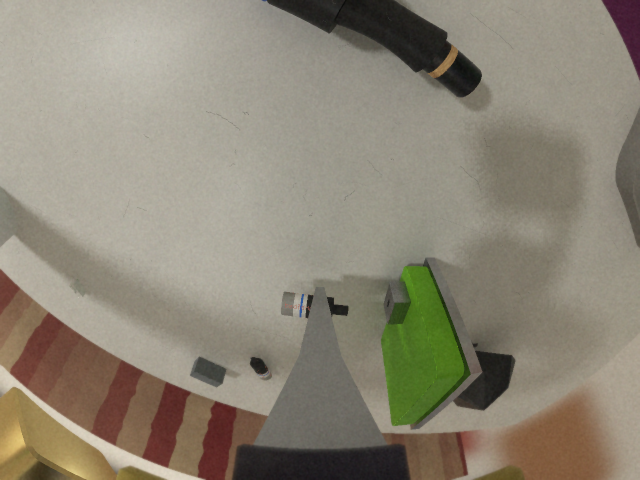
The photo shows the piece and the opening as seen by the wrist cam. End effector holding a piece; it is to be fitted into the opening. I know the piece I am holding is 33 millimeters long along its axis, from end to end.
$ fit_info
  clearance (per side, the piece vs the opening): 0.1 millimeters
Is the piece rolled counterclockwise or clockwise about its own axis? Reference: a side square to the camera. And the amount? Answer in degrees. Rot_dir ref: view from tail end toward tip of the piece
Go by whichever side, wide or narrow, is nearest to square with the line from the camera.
Unclear from this view: probably between 33° clockwise and 11° counterclockwise. A closer look or another angle would help.
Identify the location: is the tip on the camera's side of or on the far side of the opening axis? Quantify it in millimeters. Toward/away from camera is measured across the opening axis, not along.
3.9 mm to the camera's side
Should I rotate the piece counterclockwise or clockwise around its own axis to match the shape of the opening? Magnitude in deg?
Unclear from this view: probably between 45° clockwise and 1° clockwise. A closer look or another angle would help.
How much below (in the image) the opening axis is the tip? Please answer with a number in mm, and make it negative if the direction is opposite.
4.0
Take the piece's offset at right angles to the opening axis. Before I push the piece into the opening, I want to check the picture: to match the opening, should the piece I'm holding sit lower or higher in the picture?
higher
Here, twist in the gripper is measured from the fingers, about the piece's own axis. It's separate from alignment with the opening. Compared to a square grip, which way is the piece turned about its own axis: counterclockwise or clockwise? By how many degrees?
Hard to tell from this view: probably between 0° and 44° counterclockwise. I'd look again from closer, or from another side.
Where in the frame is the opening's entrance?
(388, 303)
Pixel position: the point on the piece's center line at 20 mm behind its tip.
(308, 306)
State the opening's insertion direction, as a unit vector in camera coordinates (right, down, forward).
[1.00, 0.03, -0.01]
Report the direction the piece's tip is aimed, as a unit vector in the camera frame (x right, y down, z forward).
[0.99, 0.11, -0.03]
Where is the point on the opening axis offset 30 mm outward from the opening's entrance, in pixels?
(331, 302)
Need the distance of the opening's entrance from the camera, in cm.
14.0 cm
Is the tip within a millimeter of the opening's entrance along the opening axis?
no
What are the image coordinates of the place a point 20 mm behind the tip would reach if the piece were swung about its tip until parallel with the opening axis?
(307, 309)
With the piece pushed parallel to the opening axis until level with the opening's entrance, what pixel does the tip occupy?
(390, 310)
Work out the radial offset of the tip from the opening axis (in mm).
5.6
